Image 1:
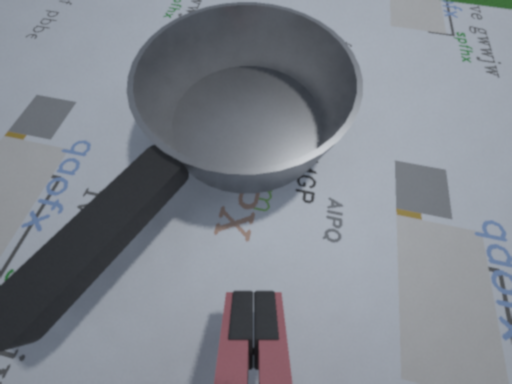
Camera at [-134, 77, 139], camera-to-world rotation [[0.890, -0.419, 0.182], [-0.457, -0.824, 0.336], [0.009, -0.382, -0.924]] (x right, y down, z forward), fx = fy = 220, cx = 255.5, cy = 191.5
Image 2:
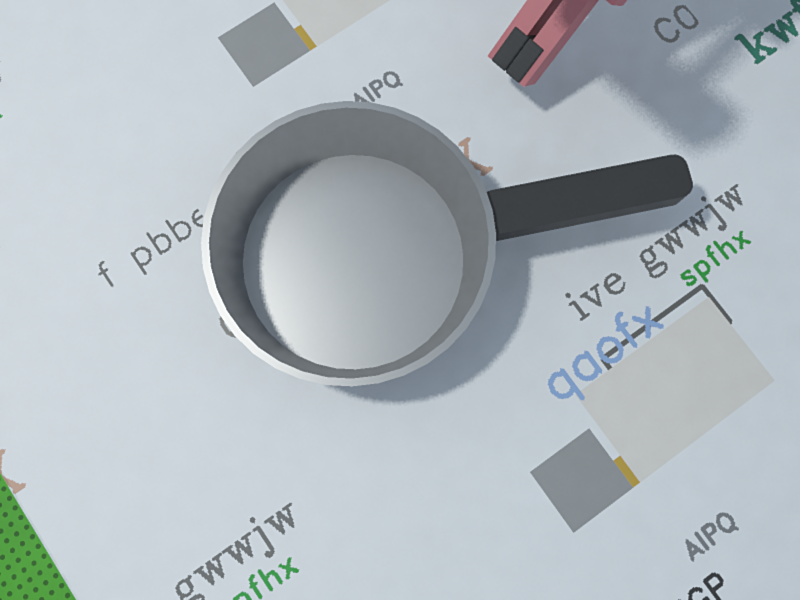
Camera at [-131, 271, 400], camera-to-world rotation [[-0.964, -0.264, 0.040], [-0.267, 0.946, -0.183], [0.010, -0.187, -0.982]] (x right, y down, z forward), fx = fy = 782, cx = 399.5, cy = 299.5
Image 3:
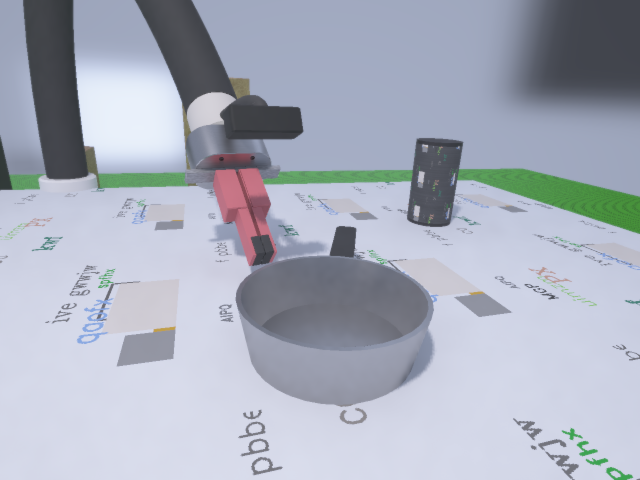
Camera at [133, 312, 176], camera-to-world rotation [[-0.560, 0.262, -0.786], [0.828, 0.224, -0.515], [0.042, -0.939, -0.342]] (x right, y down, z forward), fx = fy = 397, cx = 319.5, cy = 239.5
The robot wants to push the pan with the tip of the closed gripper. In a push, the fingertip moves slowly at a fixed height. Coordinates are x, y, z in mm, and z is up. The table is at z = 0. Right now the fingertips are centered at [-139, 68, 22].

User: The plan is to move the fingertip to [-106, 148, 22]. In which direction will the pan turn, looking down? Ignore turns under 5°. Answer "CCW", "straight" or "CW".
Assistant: straight
